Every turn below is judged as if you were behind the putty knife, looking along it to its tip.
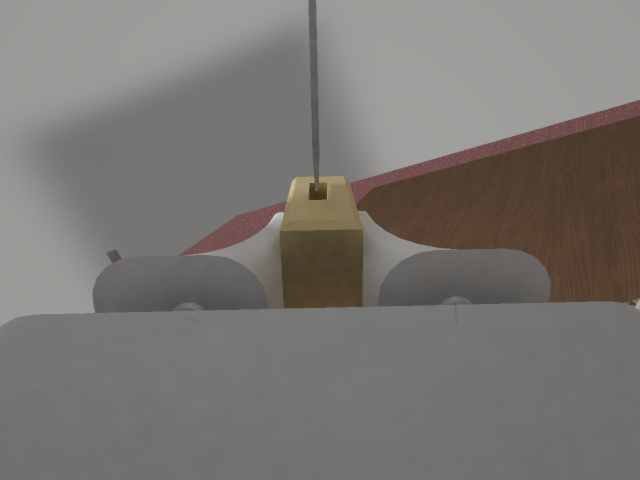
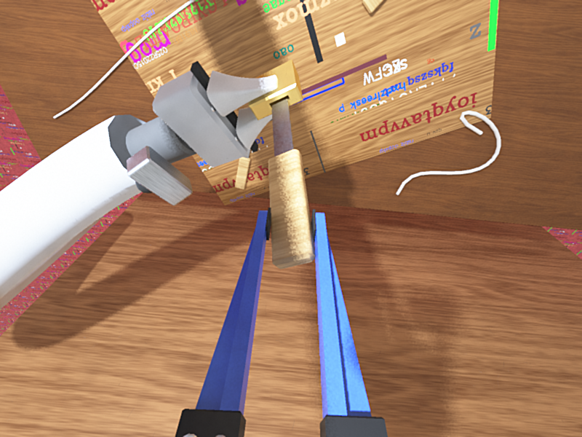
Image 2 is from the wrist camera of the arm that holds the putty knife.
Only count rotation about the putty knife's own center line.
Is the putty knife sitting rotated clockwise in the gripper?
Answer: no
